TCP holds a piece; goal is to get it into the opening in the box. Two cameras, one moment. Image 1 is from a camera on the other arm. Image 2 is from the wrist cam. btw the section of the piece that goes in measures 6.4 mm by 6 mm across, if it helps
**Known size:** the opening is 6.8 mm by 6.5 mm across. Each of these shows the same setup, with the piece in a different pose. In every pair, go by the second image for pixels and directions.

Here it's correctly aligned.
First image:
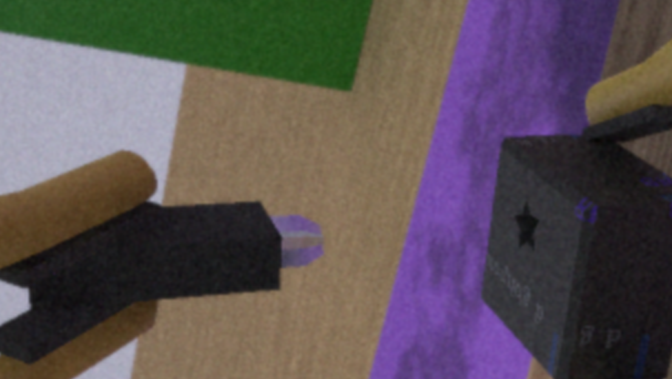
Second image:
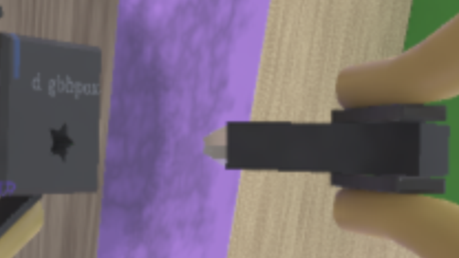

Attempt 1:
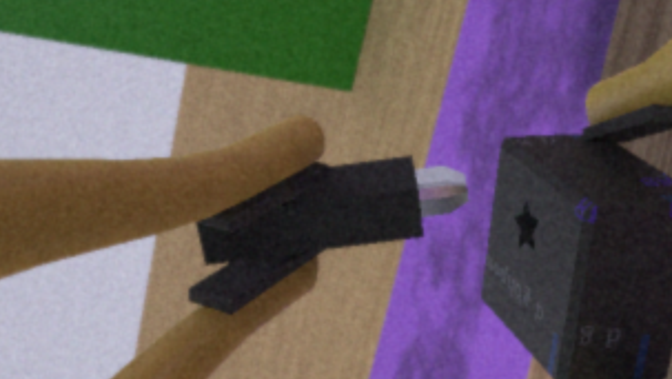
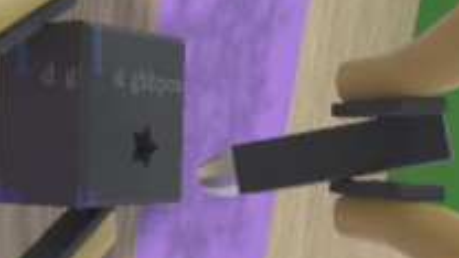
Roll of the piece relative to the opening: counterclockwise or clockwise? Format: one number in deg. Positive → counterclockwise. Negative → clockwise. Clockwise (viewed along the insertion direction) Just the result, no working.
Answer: 0
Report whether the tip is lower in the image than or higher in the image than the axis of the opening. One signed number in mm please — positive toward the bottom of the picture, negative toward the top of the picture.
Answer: 4.3
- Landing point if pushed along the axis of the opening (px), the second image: (157, 176)
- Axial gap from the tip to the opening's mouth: 7.5 mm

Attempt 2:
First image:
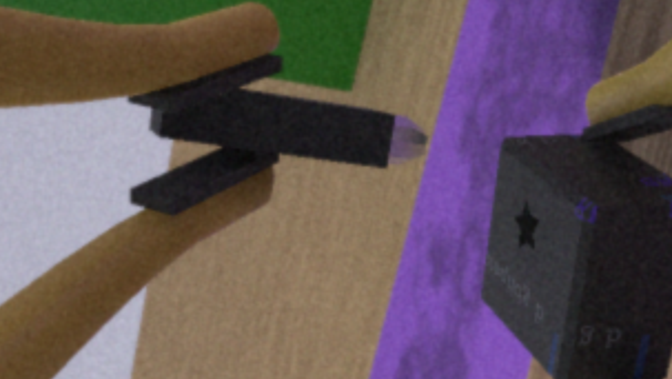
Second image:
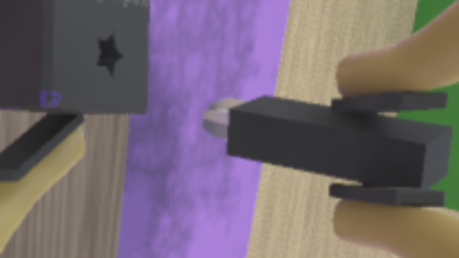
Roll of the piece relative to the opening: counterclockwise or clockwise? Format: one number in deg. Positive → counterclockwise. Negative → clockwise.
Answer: 13
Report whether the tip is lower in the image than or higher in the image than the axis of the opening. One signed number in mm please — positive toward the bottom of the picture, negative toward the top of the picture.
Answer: 9.6
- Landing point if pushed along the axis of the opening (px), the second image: (139, 116)
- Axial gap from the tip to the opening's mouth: 12.2 mm

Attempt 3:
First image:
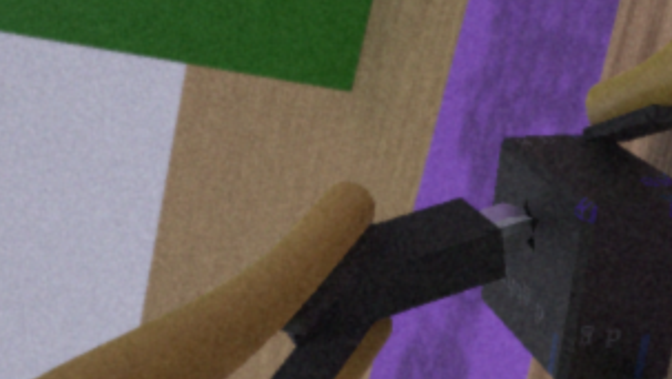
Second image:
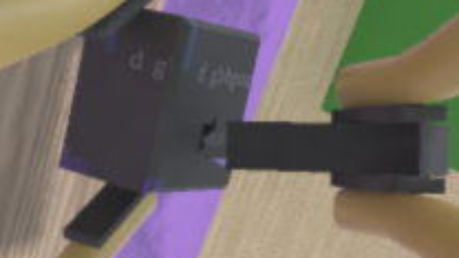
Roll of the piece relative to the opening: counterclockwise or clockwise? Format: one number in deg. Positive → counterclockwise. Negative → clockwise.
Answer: 0
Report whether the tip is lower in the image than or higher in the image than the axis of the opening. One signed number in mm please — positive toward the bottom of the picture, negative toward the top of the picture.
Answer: 1.1
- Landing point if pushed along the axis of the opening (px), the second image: (205, 144)
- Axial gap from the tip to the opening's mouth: 0.5 mm

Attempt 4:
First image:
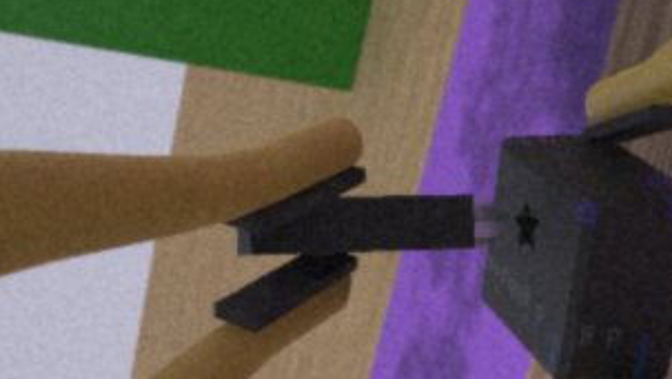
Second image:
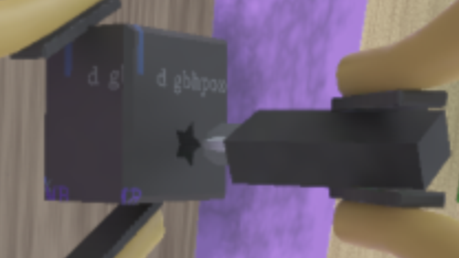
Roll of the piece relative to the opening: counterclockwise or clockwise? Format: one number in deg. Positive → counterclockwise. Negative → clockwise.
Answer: 25
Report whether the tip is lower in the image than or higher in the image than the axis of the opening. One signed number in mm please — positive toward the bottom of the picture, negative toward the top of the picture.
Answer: 0.1
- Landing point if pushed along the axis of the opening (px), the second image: (194, 145)
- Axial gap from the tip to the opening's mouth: 2.4 mm

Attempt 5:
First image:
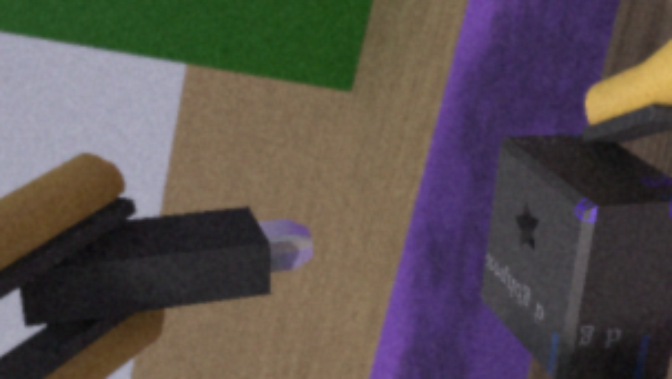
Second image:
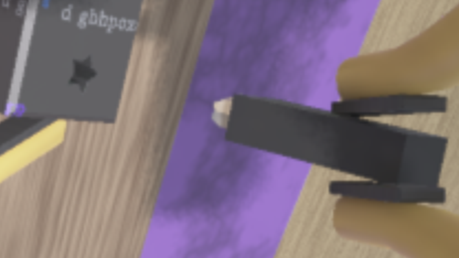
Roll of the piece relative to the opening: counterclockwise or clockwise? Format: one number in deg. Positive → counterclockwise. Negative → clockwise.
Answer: 0
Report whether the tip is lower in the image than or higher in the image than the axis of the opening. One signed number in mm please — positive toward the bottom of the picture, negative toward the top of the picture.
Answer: -1.0
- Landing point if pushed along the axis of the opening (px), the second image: (90, 68)
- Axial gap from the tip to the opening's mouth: 28.9 mm
